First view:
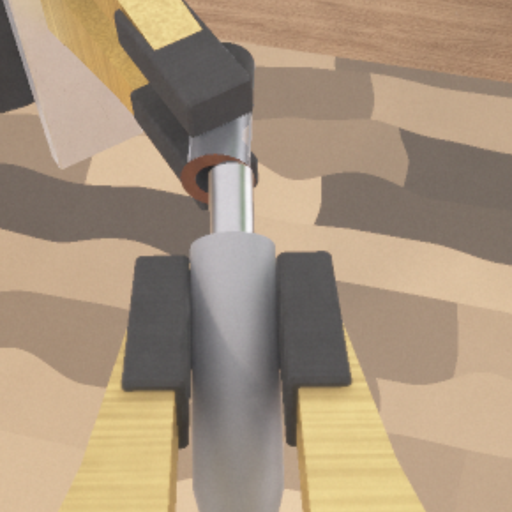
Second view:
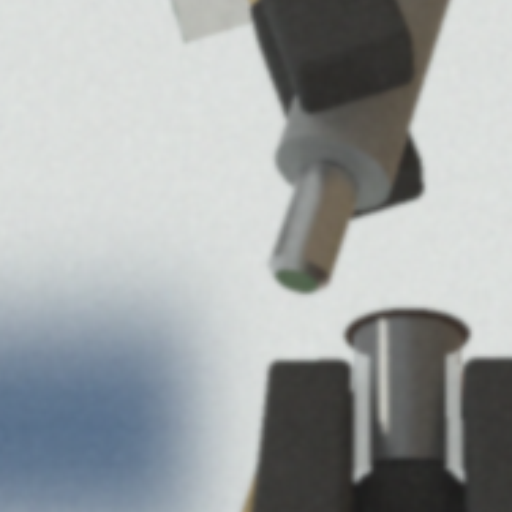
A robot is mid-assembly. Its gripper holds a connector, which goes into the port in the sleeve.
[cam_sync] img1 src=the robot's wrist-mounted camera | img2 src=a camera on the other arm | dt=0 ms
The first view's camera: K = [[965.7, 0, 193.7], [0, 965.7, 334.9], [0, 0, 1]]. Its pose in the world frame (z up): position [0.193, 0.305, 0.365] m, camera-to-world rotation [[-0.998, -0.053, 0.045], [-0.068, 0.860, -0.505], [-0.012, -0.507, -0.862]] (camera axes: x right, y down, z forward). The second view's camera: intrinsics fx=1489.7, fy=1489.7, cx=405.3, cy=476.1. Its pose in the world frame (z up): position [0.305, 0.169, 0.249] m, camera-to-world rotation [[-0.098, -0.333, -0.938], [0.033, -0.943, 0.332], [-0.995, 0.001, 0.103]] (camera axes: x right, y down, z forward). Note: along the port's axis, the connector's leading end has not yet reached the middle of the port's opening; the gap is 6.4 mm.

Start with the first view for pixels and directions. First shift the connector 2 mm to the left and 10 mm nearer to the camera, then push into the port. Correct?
No. That move goes the wrong way. Swing the connector's rear end 5° to the left and 15° nearer to the camera, pivoting on its leading end. Shift the connector 2 mm to the left and 10 mm further from the camera. Then guide it straight in.

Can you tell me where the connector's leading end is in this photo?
(230,167)

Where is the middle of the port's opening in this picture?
(217,180)

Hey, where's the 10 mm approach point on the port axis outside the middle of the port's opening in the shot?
(213,236)

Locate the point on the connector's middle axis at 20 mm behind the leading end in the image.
(234,318)

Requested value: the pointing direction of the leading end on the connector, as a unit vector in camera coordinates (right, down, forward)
[-0.01, -0.95, 0.31]

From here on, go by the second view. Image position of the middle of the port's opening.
(407,335)

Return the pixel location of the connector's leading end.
(296,281)

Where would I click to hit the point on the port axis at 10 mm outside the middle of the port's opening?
(406,226)

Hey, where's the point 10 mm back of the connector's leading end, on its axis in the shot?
(328,183)

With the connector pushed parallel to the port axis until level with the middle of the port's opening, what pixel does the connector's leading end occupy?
(294,351)

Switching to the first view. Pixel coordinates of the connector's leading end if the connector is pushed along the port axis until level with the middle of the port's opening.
(233,131)
